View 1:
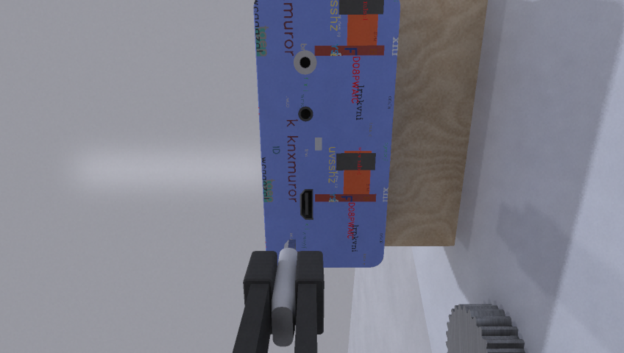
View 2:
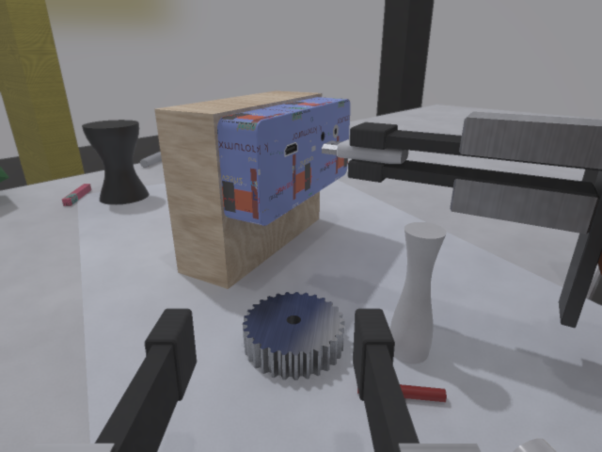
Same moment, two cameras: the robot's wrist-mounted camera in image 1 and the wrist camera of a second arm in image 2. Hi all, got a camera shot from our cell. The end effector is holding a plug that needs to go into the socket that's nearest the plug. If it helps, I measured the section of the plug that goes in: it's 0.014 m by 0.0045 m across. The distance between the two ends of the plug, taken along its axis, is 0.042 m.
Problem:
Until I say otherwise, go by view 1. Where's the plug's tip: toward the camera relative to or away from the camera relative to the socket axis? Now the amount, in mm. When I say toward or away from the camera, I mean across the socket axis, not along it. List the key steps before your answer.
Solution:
View 1: tip at (290, 254), socket at (306, 204)
View 2: tip at (327, 146), socket at (291, 148)
Let g be the gap along the axis, d the offset away from view 1's camera, and s the offset to the right in view 1
s ≈ -5.5 mm
In view 1 it looks 20.6 mm out along the axis: 0.39 g + 0.92 d + 0.04 s = 20.6
In view 2 it looks 18.8 mm out along the axis: 0.87 g - 0.48 d + 0.08 s = 18.8
Solving: g = 28.0 mm, d = 10.7 mm
Answer: away, 10.7 mm
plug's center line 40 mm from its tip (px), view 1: (282, 322)
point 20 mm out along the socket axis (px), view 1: (305, 223)
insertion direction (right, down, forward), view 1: [0.00, -0.32, 0.95]
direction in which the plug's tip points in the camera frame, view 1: [0.00, -0.32, 0.95]
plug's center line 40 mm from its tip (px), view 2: (401, 154)
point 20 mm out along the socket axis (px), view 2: (321, 152)
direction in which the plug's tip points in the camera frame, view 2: [-0.88, -0.19, 0.44]
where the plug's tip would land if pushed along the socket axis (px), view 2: (282, 141)
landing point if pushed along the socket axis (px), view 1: (293, 224)
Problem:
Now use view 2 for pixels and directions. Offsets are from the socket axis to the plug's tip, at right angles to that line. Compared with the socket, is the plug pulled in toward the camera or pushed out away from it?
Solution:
Pulled in
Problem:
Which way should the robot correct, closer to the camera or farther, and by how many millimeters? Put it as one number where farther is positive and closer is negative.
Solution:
+11.5 mm
